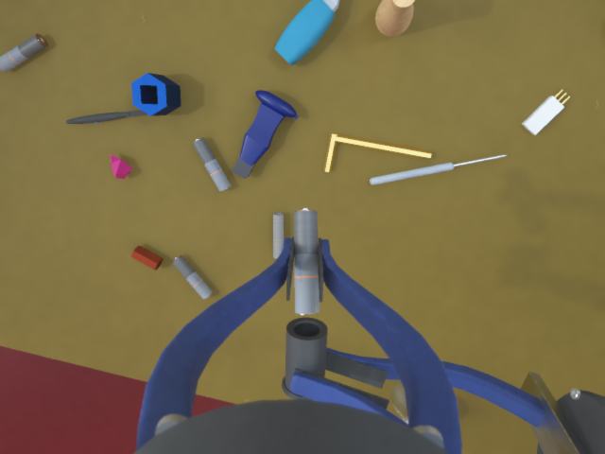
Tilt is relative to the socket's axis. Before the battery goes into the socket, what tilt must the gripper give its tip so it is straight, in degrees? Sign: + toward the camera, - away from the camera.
-24°
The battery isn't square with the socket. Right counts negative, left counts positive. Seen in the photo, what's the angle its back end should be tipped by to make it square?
-3°
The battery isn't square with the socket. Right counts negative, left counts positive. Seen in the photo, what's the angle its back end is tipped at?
3°
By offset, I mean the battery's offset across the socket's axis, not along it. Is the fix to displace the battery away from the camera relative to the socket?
Yes
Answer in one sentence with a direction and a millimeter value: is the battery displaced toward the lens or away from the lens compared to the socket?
It is displaced 3 mm toward the lens.
